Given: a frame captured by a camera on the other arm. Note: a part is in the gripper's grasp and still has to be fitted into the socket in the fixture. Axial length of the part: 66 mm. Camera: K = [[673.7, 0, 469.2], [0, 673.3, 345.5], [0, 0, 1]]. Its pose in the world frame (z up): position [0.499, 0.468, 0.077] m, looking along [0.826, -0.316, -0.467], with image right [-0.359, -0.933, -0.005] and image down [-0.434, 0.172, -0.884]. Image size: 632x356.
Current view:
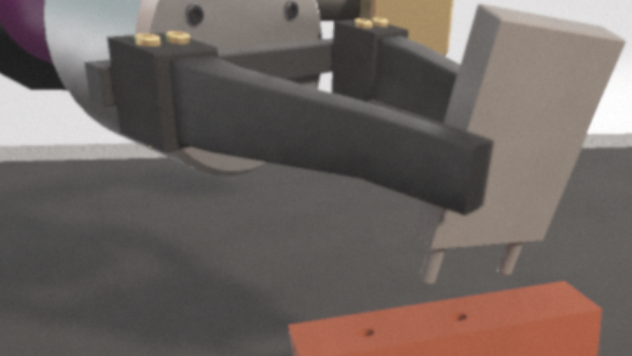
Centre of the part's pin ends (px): (466, 276)
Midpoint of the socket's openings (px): (413, 324)
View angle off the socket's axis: 64 deg
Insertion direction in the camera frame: [0.00, 0.88, 0.47]
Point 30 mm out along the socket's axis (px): (408, 214)
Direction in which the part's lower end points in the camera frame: [-0.29, 0.75, 0.59]
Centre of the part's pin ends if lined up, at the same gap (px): (411, 286)
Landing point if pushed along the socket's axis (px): (466, 313)
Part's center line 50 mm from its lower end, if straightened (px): (465, 76)

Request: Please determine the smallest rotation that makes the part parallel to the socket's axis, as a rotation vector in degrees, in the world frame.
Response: [-13, 15, 0]

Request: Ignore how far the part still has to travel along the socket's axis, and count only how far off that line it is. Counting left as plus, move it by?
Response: 14.6 mm

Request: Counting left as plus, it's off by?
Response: -14.6 mm

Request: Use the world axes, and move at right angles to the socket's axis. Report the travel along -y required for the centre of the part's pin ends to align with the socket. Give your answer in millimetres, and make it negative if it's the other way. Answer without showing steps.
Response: -15.9

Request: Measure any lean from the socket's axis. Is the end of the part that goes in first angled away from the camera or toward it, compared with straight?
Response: away

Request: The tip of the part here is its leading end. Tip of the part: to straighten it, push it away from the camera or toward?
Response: Toward

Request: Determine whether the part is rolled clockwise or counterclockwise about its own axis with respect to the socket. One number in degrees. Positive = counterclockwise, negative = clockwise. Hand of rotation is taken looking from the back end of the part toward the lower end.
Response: 14

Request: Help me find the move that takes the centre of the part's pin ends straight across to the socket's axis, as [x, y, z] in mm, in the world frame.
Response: [-1.5, 15.9, 0.0]

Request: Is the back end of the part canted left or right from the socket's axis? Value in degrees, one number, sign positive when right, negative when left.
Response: 17

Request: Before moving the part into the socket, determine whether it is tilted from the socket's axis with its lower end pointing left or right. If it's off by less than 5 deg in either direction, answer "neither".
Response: Left

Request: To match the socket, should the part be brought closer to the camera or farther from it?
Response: Closer

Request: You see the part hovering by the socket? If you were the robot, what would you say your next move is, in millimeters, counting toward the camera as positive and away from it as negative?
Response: +6.4 mm

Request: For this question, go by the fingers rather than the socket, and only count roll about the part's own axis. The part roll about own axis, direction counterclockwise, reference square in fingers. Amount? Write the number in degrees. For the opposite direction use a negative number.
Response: -23
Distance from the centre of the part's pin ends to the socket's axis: 15.9 mm
